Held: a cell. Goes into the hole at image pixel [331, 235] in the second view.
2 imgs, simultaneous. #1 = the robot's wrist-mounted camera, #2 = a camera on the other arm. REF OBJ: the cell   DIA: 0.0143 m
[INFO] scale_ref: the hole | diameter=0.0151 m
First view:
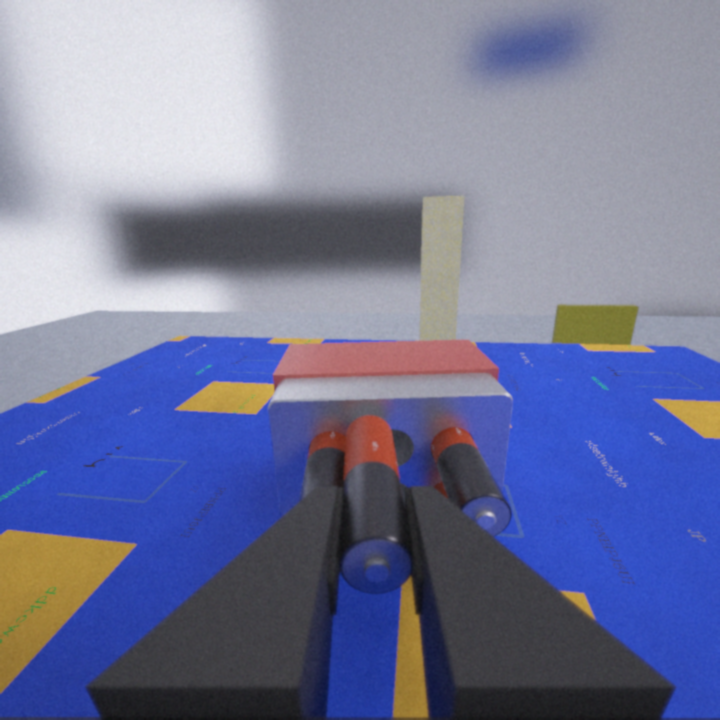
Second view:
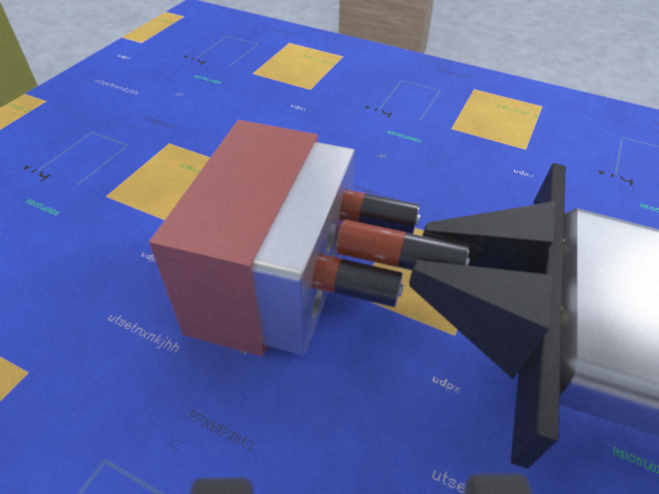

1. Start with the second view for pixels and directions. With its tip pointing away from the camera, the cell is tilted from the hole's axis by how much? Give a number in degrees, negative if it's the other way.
1

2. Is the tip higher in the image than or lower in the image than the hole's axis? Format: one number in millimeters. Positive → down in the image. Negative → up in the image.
0

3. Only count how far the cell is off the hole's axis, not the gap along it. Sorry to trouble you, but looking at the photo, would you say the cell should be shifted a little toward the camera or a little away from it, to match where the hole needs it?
away
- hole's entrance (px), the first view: (391, 448)
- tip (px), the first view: (369, 435)
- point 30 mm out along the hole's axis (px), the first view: (402, 510)
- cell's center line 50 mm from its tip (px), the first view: (376, 567)
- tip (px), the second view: (341, 236)
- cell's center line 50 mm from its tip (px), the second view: (464, 263)
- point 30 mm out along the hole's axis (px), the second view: (399, 250)
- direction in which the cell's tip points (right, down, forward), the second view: [-0.96, -0.21, 0.19]
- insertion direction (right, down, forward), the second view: [-0.96, -0.21, 0.18]
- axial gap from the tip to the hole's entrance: 6 mm
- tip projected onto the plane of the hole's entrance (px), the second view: (326, 233)
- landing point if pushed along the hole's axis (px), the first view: (368, 425)

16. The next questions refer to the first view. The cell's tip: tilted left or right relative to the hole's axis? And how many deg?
0°
